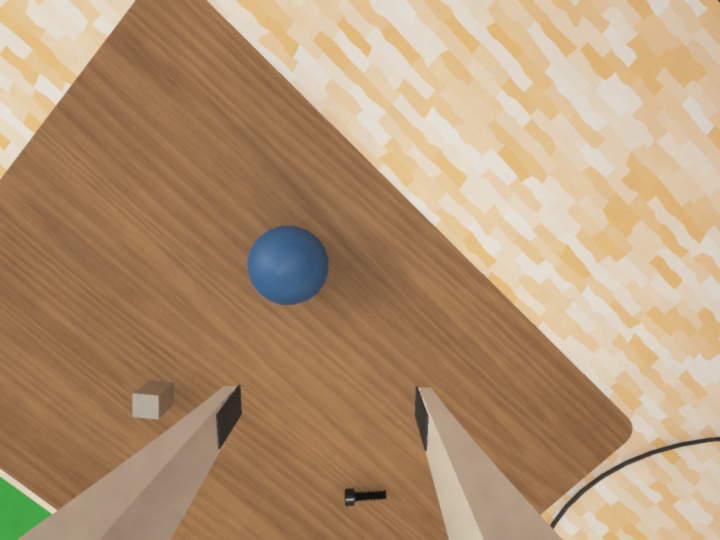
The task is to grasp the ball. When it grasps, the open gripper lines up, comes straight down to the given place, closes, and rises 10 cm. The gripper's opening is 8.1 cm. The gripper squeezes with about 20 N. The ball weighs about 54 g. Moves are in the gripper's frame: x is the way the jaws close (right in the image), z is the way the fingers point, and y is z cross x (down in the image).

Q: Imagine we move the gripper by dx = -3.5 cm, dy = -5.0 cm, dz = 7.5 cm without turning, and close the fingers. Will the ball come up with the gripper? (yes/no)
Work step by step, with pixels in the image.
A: Open fingertips: (228, 269) and (346, 270)
Their height above the table: 3.4 cm
Way in: clear.
The fingers overlap it by 2.1 cm from their tips.
Width at the pads: 5.2 cm
Once gripped, the pads press on it about 10° from head-on.
Weight: about 54 g
Center of mass: (289, 265), 0.2 cm horizontally from the middle of where it's gripped
The pads can hold that.
Answer: yes

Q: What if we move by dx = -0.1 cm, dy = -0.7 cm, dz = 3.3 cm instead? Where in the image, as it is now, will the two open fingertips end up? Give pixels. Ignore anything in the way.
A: (260, 355) and (403, 356)

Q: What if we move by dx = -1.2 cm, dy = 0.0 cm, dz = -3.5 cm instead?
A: (170, 454) and (399, 456)

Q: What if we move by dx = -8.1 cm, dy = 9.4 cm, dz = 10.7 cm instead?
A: (199, 430) and (293, 431)

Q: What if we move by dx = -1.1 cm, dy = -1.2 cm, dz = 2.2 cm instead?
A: (236, 354) and (388, 355)
